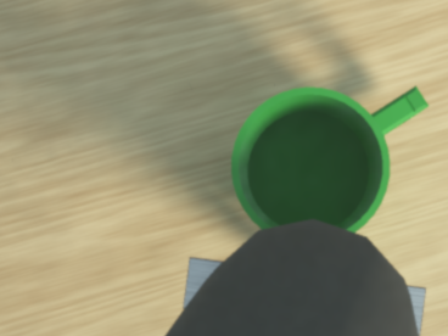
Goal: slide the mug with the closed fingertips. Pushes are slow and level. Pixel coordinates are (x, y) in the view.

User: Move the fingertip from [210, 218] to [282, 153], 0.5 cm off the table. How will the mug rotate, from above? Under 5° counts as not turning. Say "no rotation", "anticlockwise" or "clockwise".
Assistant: clockwise
